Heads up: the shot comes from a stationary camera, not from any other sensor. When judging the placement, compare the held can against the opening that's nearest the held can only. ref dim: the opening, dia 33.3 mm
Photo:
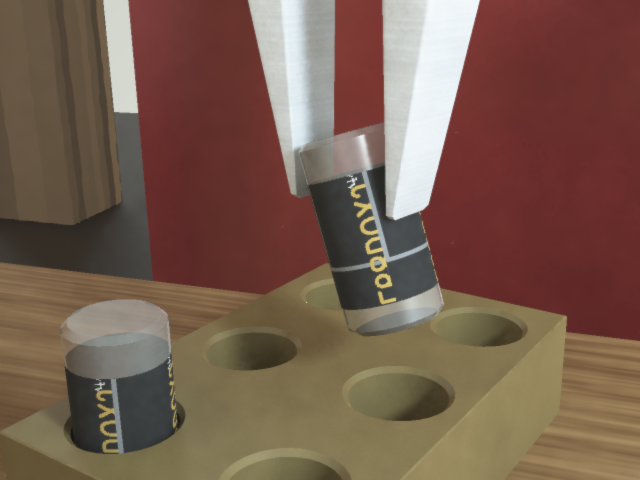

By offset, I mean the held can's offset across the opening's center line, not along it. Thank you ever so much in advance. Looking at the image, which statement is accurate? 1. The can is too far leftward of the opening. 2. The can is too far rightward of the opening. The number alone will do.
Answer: 1

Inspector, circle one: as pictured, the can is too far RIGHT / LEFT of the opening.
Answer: Left

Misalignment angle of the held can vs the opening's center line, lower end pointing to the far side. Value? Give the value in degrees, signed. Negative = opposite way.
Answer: -11

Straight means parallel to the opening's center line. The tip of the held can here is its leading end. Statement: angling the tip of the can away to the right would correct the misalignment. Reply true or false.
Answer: false

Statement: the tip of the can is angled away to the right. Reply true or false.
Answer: true
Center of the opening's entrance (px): (398, 391)
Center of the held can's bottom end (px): (396, 321)
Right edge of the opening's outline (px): (449, 393)
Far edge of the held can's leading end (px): (398, 311)
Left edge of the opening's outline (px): (347, 390)
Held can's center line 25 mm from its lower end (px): (376, 245)
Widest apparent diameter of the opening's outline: 102 px
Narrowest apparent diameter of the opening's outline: 49 px
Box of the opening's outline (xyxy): [347, 368, 449, 418]
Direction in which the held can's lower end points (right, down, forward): [0.27, 0.96, 0.11]
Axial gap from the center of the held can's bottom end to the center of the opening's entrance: 25.3 mm
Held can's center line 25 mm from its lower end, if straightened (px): (397, 246)
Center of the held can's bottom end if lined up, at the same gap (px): (399, 320)
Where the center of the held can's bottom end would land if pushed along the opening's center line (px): (395, 392)
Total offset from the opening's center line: 1.0 mm
